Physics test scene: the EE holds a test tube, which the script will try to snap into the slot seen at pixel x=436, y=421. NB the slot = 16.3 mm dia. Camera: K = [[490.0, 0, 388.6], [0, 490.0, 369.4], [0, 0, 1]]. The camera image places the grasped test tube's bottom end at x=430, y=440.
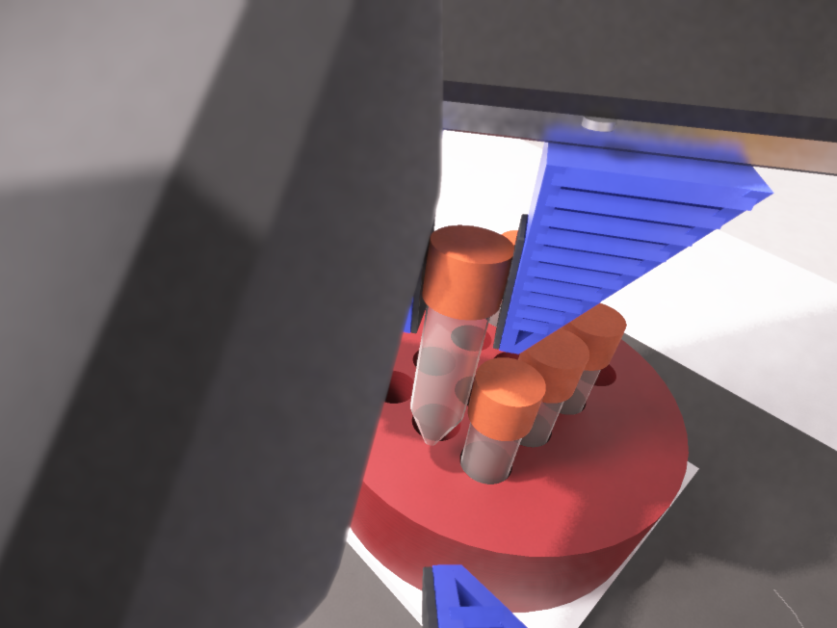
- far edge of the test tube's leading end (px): x=431, y=436
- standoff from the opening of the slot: 9.2 mm
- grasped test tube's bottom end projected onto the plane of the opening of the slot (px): x=427, y=459
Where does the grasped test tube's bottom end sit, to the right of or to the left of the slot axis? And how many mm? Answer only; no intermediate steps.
0.8 mm left
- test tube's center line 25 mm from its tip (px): x=444, y=377
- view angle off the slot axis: 41°
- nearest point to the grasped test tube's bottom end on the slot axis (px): x=439, y=402
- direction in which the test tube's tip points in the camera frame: [-0.09, 0.76, 0.65]
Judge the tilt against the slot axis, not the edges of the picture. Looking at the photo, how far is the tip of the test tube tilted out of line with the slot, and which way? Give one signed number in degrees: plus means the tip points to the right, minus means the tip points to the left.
-2°
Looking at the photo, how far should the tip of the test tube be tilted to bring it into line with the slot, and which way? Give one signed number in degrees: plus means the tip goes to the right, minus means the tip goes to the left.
2°
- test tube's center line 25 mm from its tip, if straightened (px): x=440, y=380
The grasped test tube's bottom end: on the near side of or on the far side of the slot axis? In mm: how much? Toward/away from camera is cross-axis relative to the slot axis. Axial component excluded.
15.8 mm to the near side
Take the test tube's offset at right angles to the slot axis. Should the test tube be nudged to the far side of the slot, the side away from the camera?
Yes
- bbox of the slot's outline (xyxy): [412, 403, 460, 441]
